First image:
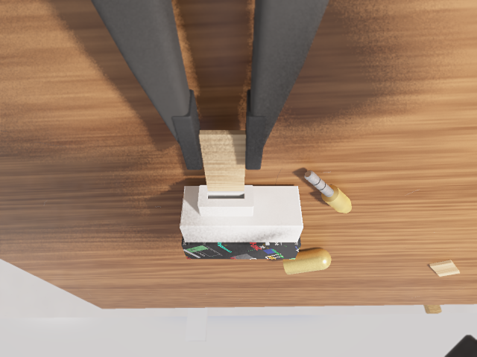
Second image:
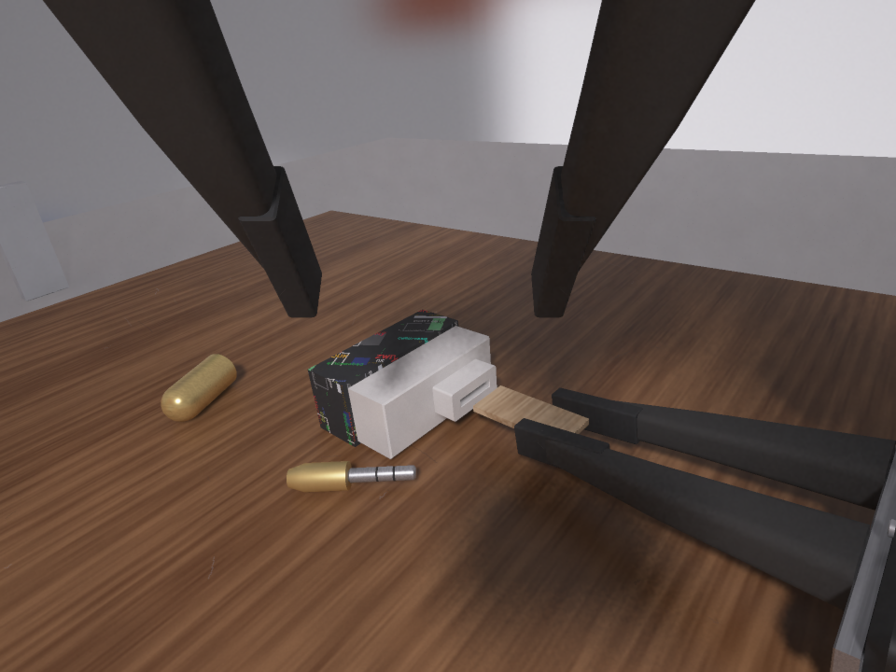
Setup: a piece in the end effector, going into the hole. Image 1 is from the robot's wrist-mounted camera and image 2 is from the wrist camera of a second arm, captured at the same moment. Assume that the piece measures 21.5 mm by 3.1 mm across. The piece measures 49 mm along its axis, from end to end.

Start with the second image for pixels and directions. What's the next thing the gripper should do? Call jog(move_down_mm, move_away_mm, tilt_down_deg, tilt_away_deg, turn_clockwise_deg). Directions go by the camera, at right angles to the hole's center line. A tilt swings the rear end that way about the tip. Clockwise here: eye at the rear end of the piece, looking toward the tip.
jog(-0.2, 0.2, 0, 0, 0)
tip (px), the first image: (226, 189)
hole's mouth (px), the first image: (226, 195)
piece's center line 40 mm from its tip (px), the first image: (223, 145)
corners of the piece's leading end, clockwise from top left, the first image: (208, 187), (244, 187), (244, 191), (207, 191)
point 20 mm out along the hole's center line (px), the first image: (224, 177)
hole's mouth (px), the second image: (475, 392)
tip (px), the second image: (487, 397)
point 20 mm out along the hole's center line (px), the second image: (508, 406)
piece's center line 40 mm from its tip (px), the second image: (558, 426)
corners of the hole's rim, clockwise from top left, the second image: (460, 400), (489, 379), (489, 386), (461, 406)
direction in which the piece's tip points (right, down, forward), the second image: [-0.75, -0.25, 0.61]
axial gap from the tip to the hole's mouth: 7.4 mm
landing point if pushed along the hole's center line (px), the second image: (475, 393)
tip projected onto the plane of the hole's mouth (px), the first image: (226, 195)
